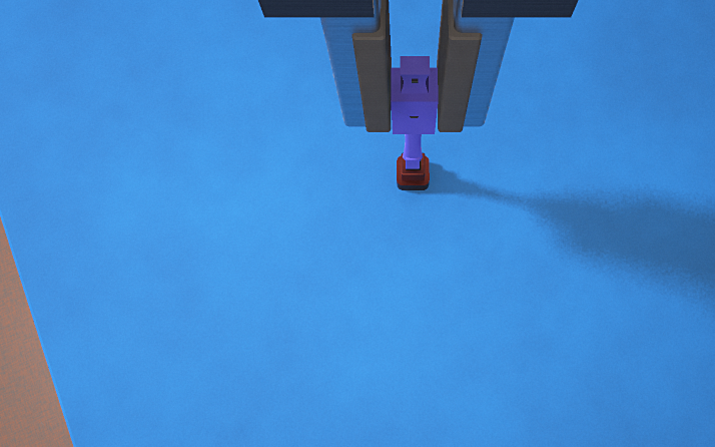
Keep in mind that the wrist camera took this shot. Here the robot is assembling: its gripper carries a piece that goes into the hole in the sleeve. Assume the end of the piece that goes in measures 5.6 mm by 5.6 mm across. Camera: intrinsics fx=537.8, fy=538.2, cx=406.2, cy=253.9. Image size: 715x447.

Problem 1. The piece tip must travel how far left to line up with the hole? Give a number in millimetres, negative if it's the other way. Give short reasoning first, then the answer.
Tip at (412,162), hole at (413,163)
Gap along the axis ≈ 0.7 mm
Pushed straight in, it lands at (412,163)
Its miss has a component of 0.7 px left
Scale that way ≈ 2.45 px/mm
Offset = 0.7 / 2.45 = 0.3 mm
So: -0.3
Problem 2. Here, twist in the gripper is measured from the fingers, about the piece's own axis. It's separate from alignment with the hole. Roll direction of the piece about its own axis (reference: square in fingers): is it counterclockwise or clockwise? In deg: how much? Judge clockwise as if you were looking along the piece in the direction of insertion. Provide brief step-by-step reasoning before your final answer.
Across its tip, its midline runs from (405,162) to (419,162)
Square in the fingers, that would run from (405,162) to (419,162)
So it's rolled about 0°
So: 0°
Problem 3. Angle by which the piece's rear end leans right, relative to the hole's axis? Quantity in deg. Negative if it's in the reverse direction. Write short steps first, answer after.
Tip at (412,162)
50 mm back along its center line: (414,96)
If it were straight, that would be at (414,96)
The difference has a component of 0.0 px right
At about 3.16 px/mm, that's 0.0 / 3.16 = 0.0 mm
Its rear end leans asin(0.0 / 50) = 0° that way
So: 0
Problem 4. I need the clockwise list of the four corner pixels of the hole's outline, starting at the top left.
(405,156), (420,156), (421,170), (405,170)
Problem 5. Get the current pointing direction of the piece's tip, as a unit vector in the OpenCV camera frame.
[0.00, 0.26, 0.97]
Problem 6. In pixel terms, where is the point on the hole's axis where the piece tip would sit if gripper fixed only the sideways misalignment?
(413,162)
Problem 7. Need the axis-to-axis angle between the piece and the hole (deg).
0°
